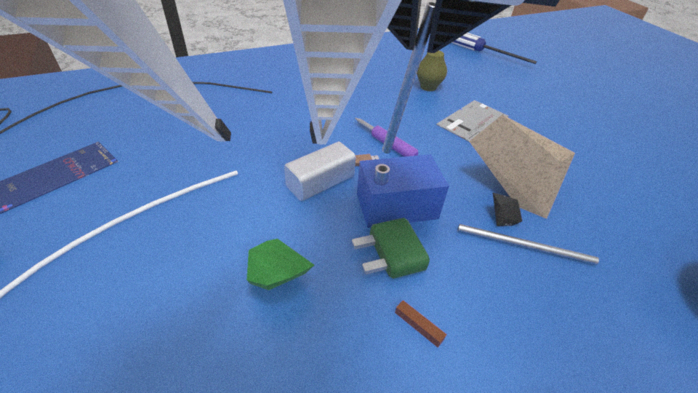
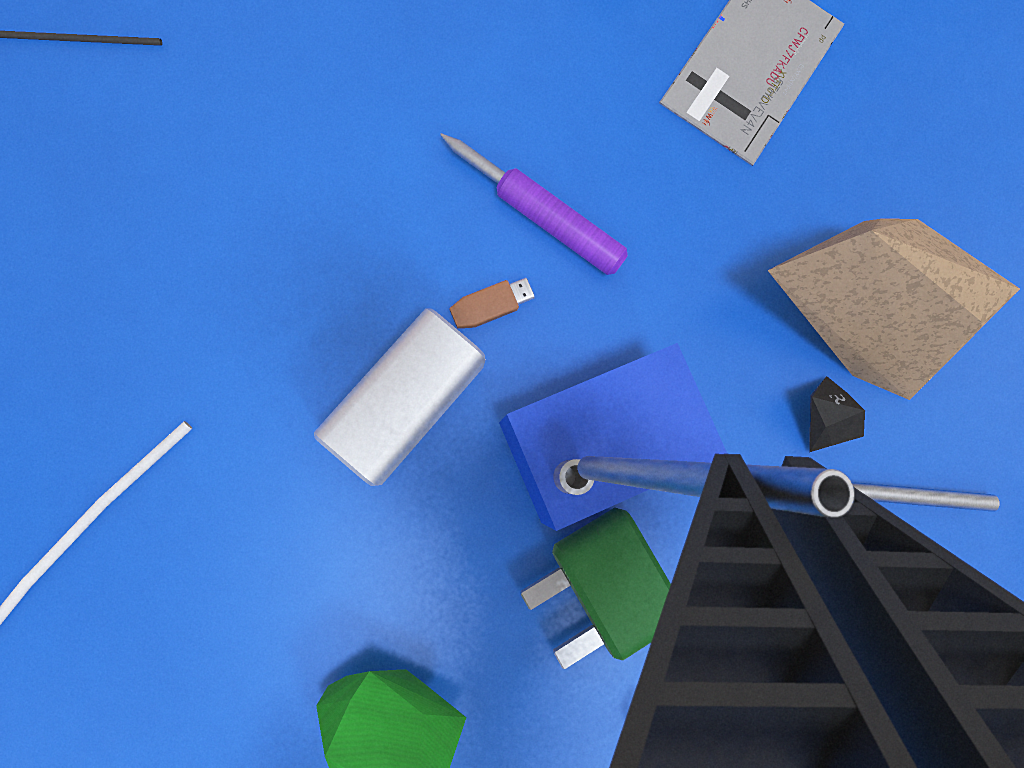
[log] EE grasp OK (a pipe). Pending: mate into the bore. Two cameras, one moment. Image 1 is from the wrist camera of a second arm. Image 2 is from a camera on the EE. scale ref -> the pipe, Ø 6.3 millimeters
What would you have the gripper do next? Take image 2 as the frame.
Swing the pipe's rear end 7.4 degrees to the left and 2.5 degrees toward the top of the picture, pivoting on its tip. Move the pipe 0.6 mm to the left and 2.5 mm toward the bottom of the picture. Then guide it straight in.
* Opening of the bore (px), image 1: (382, 168)
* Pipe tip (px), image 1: (386, 150)
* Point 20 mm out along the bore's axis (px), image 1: (385, 145)
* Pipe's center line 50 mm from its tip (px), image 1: (406, 88)
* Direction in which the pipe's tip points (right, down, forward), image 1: [-0.15, 0.66, 0.74]
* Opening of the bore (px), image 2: (577, 476)
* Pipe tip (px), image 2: (588, 467)
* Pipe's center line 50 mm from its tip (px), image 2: (670, 476)
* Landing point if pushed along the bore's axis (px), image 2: (579, 468)
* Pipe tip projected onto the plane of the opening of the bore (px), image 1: (383, 166)
